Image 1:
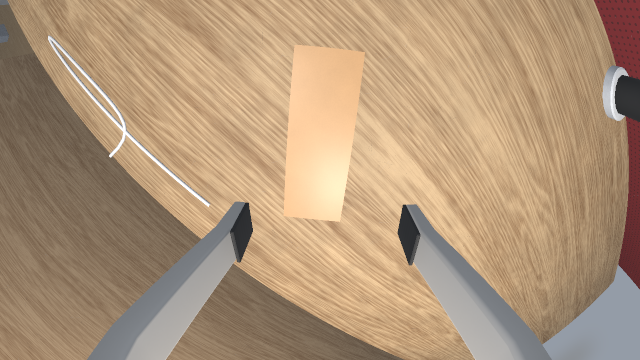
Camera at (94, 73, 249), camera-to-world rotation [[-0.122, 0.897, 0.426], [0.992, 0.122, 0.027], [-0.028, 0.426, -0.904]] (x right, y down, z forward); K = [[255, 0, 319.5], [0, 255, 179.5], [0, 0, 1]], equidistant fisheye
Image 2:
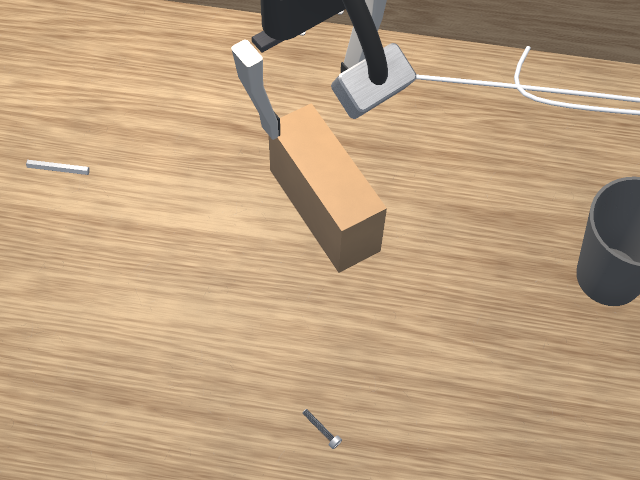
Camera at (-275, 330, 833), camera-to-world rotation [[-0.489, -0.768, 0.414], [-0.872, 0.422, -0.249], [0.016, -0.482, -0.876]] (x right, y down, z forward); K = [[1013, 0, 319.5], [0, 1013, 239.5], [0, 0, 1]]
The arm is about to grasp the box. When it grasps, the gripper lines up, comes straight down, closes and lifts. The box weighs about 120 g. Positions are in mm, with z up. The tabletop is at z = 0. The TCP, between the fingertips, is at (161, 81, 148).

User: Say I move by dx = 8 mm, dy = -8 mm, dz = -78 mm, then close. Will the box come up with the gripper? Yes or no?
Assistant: Yes

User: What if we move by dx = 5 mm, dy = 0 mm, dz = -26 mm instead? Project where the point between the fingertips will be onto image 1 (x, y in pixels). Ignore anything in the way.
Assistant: (324, 201)

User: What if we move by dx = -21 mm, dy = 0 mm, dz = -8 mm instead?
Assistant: (331, 171)

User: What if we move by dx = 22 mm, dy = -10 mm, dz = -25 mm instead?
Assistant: (305, 223)
